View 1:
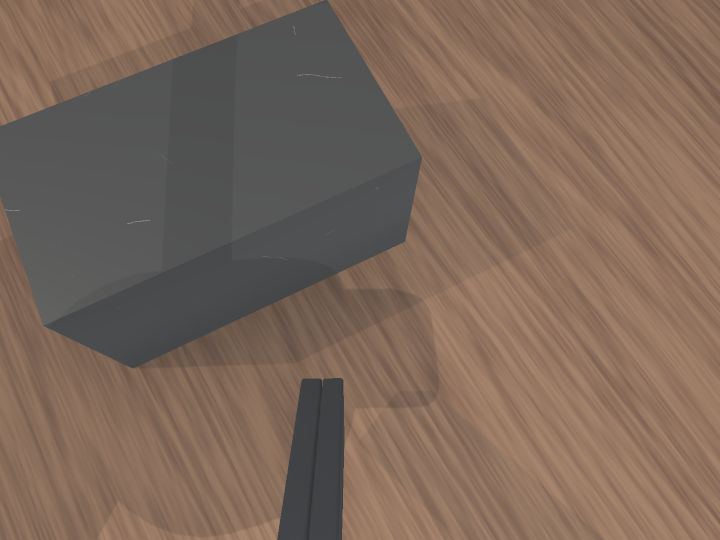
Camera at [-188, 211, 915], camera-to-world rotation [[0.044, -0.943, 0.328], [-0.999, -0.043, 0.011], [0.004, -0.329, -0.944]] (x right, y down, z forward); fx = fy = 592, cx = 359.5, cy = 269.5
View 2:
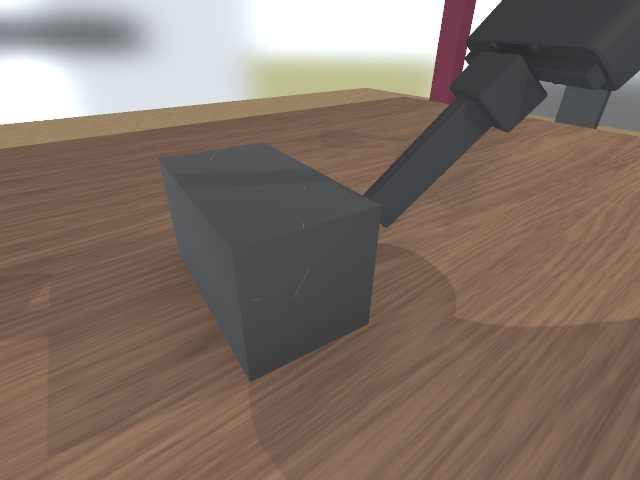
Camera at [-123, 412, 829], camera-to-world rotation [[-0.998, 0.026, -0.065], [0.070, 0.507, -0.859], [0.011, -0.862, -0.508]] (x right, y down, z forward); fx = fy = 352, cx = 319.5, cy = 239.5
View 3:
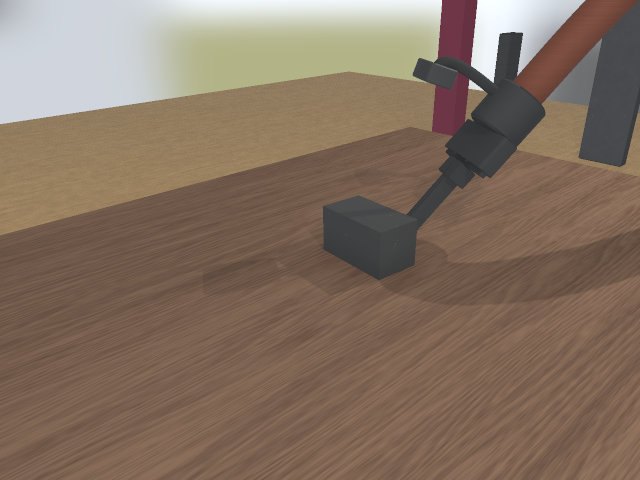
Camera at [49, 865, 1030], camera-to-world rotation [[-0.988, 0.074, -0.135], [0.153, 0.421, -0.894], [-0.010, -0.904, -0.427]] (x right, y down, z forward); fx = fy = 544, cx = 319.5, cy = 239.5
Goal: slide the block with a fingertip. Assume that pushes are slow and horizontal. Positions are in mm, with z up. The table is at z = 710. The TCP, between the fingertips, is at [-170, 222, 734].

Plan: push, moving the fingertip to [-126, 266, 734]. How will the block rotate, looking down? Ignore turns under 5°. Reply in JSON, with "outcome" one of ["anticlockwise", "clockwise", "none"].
{"outcome": "clockwise"}

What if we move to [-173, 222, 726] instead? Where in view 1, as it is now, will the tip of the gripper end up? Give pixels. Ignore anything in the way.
[324, 423]
